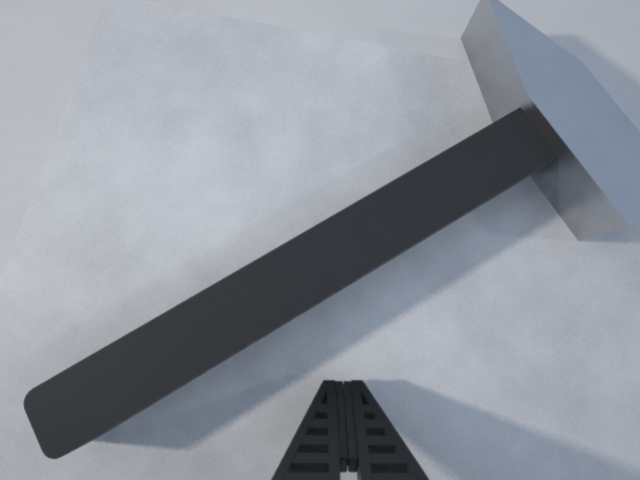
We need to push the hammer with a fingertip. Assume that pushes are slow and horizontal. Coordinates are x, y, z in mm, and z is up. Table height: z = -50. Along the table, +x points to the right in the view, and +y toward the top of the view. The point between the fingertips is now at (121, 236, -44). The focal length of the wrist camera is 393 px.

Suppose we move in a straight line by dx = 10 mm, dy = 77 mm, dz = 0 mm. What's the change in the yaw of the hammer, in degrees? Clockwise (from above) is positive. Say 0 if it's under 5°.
28
